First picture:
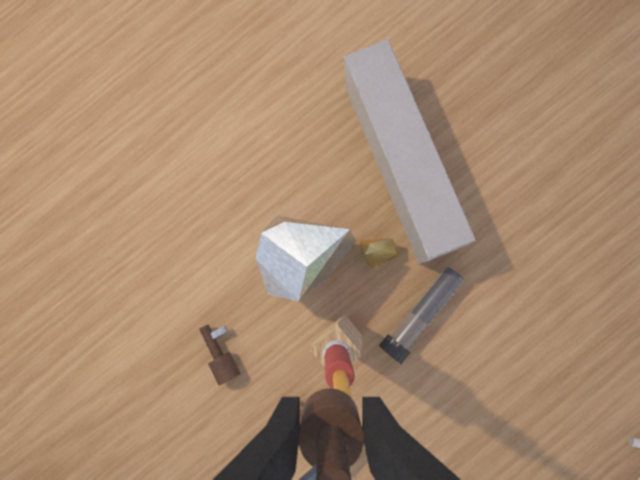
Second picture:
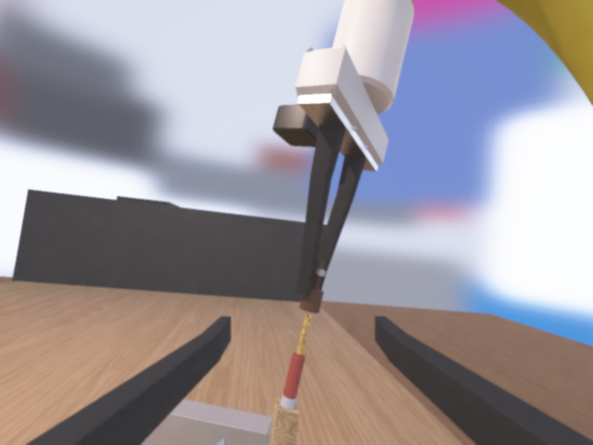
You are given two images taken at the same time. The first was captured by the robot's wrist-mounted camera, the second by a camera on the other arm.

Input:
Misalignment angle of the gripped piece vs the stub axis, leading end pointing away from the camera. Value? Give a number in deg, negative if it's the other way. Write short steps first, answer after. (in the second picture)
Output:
If it were straight, the gripped piece would be seen about 79° from end-on
It's seen about 79° from end-on
Its tail end leans 79 - 79 = 0°
Answer: 0
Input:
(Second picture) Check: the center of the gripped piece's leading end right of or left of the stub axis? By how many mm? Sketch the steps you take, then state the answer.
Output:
Leading end at [309, 310], stub at [308, 314]
Gap along the axis ≈ 4.4 mm
Pushed straight on, it lands at [307, 315]
Its miss has a component of 0.3 px left
Scale that way ≈ 1.3 px/mm
Offset = 0.3 / 1.3 = 0.2 mm
Answer: 0.2 mm left
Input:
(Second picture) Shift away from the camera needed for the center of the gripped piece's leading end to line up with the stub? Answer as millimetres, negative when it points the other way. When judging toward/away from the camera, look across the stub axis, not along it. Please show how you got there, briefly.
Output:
The second picture: leading end at [309, 310], stub at [308, 314]
The first picture: leading end at [329, 416], stub at [344, 405]
Let g be the gap along the axis, d the offset away from the second picture's camera, and s the offset to the right in the second picture
s ≈ -0.2 mm
In the second picture it looks 3.4 mm out along the axis: 0.98 g + 0.2 d = 3.4
In the first picture it looks -4.4 mm across the axis (right is positive): 0.96 d + 0.26 s = -4.4
Solving: g = 4.4 mm, d = -4.5 mm
Answer: 4.5
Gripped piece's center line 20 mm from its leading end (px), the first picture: [331, 446]
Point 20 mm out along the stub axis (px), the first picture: [348, 432]
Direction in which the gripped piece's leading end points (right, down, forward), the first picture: [0.00, 0.02, 1.00]
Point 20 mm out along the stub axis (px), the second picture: [314, 289]
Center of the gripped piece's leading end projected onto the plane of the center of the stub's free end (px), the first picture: [329, 411]
